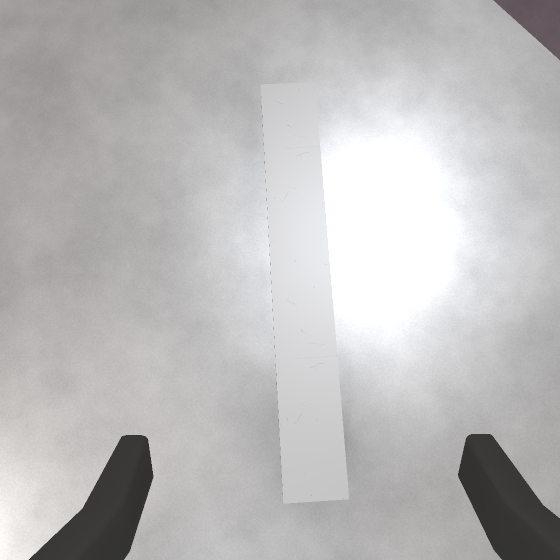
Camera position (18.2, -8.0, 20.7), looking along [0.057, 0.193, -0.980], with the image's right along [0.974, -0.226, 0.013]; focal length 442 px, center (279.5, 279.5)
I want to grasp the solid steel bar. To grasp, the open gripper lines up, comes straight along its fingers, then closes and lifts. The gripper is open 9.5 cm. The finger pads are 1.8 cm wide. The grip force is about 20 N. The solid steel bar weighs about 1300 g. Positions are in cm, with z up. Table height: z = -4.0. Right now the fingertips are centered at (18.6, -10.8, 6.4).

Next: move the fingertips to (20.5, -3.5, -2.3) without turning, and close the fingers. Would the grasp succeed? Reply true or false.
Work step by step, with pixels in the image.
Open fingertips: (209, 275) and (387, 275)
Their height above the table: 1.7 cm
Way in: clear.
The fingers overlap it by 1.6 cm from their tips.
Width at the pads: 3.1 cm
Once gripped, the pads press on it head-on.
Weight: about 1300 g
Center of mass: (299, 277)
The pads can hold that.
Answer: true
